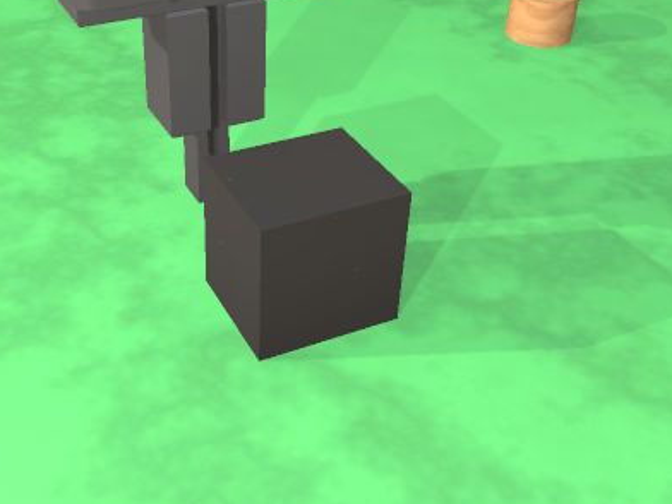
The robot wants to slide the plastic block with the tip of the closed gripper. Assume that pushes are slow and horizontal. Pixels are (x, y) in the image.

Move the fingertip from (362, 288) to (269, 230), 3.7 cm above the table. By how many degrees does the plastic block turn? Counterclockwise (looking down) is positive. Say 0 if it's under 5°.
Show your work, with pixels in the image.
In the image, it goes mostly left.
The center of mass is at (301, 239). Projected to the push's height, it's at (303, 204).
The push's line passes below the center of mass.
Pushing left, below the center of mass, turns it clockwise.
Answer: -23
